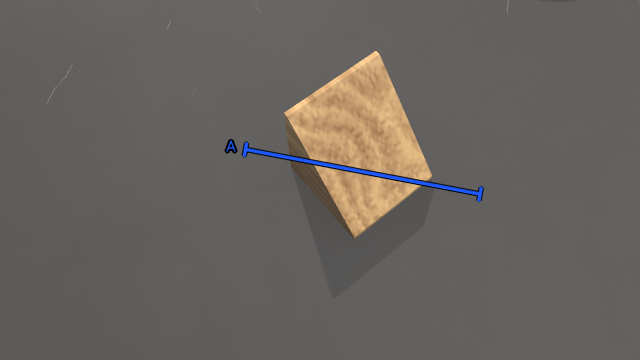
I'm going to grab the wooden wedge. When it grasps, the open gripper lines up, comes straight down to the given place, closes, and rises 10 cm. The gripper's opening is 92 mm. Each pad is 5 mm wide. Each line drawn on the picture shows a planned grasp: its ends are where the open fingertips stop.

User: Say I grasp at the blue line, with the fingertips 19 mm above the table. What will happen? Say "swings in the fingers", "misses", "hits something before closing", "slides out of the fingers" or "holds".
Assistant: slides out of the fingers
